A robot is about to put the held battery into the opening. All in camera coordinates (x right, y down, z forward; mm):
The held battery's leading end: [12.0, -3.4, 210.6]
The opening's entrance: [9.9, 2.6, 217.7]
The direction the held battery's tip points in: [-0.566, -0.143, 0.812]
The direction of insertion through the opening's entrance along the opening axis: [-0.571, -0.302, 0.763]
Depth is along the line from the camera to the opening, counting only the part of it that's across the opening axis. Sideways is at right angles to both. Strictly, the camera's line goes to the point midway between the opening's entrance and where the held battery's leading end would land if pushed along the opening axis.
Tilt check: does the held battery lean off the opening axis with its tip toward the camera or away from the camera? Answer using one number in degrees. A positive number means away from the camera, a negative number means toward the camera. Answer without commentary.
+5

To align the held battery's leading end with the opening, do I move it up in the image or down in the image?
Down

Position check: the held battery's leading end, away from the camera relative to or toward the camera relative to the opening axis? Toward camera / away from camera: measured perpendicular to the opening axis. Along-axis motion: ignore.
Toward

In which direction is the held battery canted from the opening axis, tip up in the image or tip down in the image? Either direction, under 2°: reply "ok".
Down
